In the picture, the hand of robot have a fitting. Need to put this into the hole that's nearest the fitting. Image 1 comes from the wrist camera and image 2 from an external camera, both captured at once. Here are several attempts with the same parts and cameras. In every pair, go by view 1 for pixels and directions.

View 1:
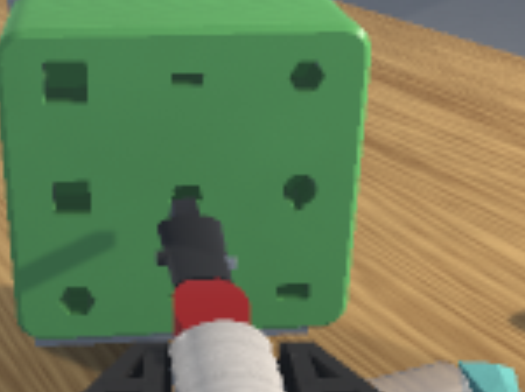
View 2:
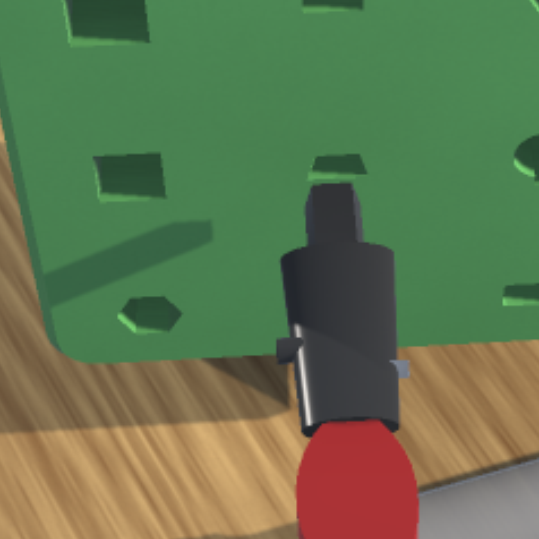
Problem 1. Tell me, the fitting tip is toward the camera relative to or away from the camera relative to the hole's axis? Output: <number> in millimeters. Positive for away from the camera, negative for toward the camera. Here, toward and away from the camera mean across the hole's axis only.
+1.0
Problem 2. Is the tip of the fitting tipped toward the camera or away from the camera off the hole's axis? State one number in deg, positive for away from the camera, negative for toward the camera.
+3.4
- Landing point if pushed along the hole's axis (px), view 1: x=182, y=198

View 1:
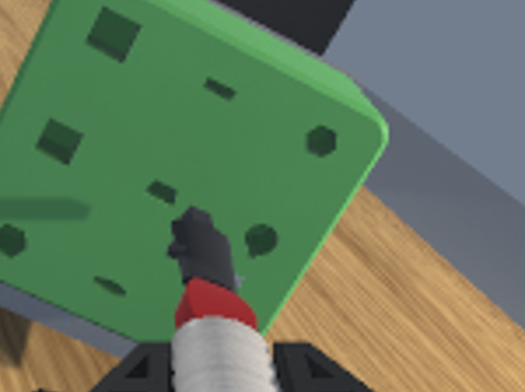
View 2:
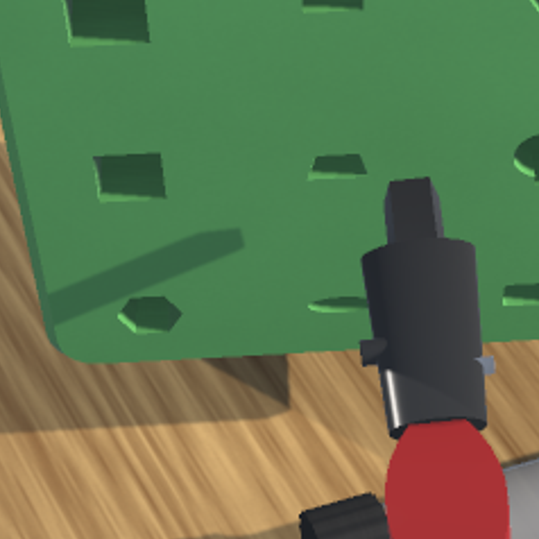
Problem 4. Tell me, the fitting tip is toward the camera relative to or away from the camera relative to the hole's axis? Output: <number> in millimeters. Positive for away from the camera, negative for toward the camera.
+4.7
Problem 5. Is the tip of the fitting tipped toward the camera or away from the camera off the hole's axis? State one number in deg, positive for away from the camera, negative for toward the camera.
+2.1
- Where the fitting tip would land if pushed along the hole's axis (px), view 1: x=196, y=207
